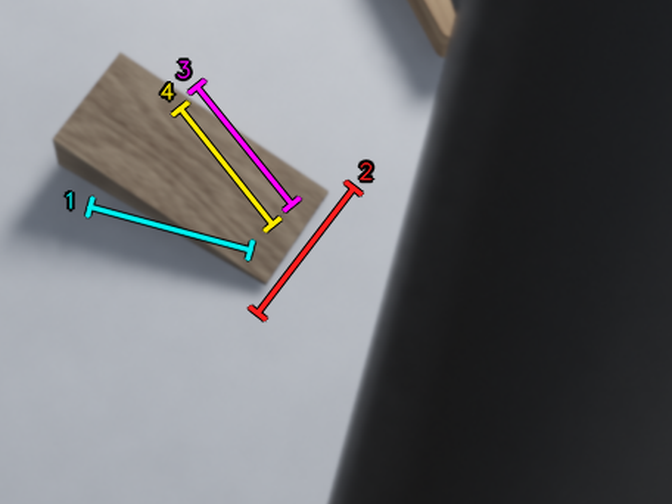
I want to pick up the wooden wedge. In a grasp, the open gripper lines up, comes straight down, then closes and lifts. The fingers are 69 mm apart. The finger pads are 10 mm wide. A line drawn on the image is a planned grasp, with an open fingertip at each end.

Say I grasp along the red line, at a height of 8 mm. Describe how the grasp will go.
The fingers miss it, and close on air.
